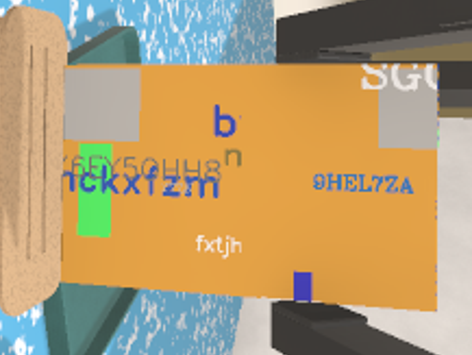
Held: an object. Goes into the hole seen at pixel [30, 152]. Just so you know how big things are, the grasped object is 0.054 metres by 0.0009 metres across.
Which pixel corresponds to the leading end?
(62, 172)
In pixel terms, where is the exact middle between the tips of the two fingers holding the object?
(298, 181)
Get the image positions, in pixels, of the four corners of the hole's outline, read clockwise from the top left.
(30, 48), (33, 48), (30, 254), (27, 256)
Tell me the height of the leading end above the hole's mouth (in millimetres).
9 mm
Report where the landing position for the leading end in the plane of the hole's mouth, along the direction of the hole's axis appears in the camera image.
(30, 171)
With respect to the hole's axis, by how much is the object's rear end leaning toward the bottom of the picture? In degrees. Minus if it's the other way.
-1.1
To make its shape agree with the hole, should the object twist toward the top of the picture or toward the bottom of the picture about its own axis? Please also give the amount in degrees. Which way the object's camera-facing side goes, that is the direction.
Down, 1.8 deg
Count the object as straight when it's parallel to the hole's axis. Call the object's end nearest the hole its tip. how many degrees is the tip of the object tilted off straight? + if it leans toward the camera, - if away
+6.8°
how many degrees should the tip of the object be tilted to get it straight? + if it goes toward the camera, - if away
-6.8°
